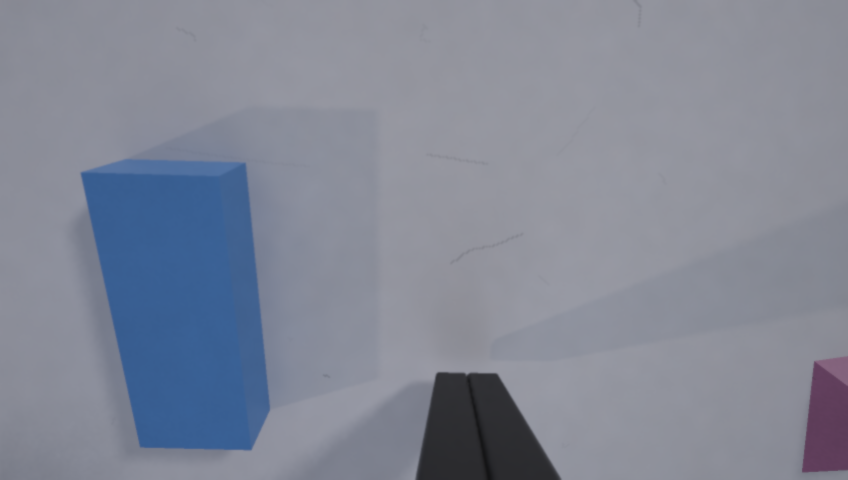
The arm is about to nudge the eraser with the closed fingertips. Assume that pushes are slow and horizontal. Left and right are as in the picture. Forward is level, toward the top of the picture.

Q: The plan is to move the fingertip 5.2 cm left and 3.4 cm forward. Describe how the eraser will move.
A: It slides, and turns counterclockwise by about 25° (seen from above).

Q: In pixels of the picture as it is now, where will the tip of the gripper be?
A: (211, 237)

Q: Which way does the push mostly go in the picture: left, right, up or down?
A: left
